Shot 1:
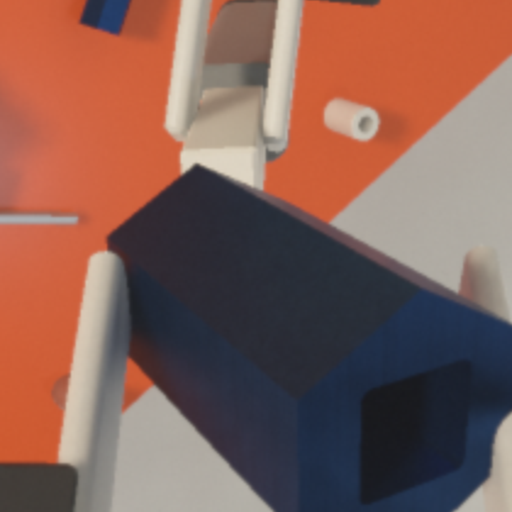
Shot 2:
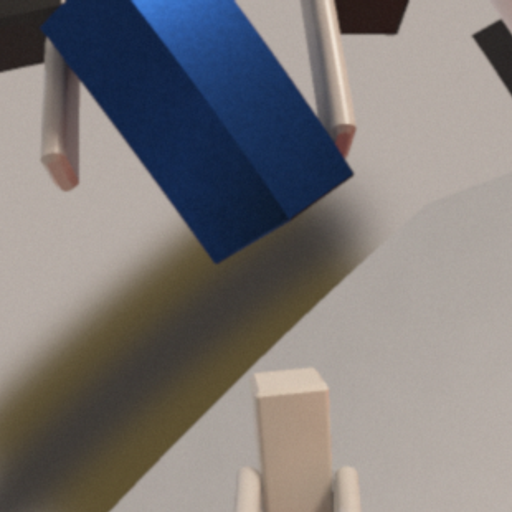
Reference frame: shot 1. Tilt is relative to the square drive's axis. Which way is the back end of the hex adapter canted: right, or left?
It's canted right.
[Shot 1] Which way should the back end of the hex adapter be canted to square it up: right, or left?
It should be canted left.
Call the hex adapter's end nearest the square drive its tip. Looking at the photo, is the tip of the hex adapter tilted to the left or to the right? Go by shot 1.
To the left.
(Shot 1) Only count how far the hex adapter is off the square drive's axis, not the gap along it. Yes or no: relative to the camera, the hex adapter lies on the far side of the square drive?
Yes
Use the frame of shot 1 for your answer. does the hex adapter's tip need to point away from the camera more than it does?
no
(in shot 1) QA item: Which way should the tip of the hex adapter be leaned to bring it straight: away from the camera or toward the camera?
The tip should be leaned 8° toward the camera.
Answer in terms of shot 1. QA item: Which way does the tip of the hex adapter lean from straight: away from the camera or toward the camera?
The tip leans 8° away from the camera.
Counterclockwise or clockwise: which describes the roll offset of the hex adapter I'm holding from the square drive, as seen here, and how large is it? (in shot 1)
Clockwise, 2°.
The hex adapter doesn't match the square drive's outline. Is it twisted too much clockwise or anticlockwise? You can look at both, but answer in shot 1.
clockwise
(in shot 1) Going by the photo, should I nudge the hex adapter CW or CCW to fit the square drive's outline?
Nudge it 2° CCW.
